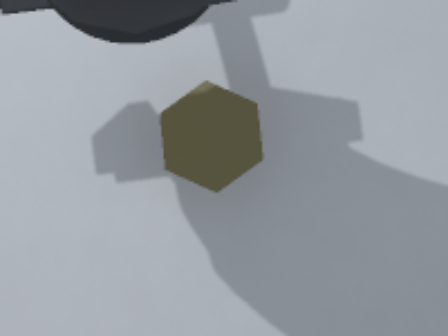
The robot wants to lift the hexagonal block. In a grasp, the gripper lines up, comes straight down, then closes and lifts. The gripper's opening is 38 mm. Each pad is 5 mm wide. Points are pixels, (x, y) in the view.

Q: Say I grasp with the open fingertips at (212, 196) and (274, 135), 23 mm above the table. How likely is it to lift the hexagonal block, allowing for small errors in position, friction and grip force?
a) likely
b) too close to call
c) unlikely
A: b
